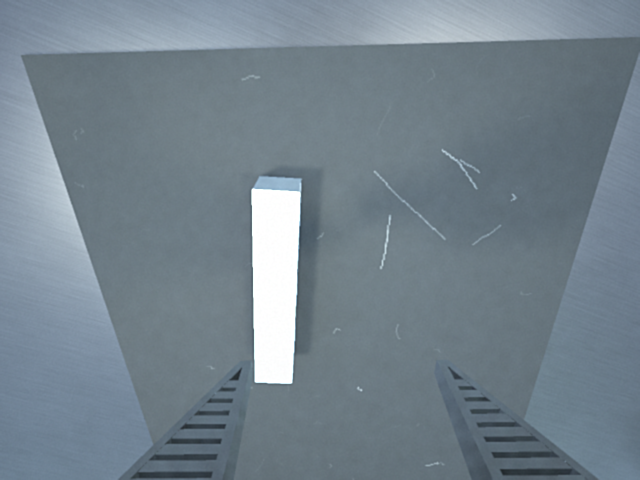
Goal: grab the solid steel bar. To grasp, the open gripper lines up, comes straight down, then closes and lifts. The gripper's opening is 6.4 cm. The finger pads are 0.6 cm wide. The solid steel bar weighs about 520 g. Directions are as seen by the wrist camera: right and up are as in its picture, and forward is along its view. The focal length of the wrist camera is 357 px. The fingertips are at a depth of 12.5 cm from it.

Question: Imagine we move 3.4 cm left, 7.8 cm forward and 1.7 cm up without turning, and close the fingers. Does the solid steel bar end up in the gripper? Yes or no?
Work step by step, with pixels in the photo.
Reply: Open fingertips: (219, 287) and (332, 287)
Their height above the table: 1.5 cm
Way in: clear.
The fingers overlap it by 0.9 cm from their tips.
Width at the pads: 2.2 cm
Once gripped, the pads press on it head-on.
Weight: about 520 g
Center of mass: (276, 287), 0.2 cm horizontally from the middle of where it's gripped
The pads can hold that.
Answer: Yes

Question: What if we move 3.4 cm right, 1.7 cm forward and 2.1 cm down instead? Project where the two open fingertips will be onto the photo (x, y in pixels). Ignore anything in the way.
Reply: (346, 404) and (507, 404)

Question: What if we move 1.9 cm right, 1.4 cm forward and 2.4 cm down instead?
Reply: (307, 417) and (471, 416)

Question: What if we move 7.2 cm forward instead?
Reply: (277, 320) and (393, 320)

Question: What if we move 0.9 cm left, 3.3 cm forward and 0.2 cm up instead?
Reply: (246, 336) and (391, 335)

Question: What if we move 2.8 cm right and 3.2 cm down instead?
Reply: (331, 457) and (513, 456)

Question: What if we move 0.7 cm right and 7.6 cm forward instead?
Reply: (290, 319) and (404, 319)

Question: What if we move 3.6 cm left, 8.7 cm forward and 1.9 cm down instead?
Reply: (218, 346) and (327, 346)

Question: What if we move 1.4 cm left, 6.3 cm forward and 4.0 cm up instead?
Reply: (248, 248) and (369, 248)
